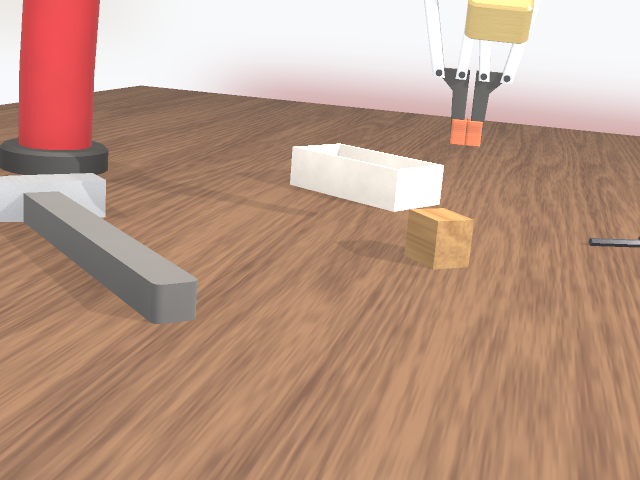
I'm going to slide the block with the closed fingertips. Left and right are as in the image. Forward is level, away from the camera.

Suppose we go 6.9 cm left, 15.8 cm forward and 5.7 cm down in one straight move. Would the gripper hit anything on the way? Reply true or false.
true
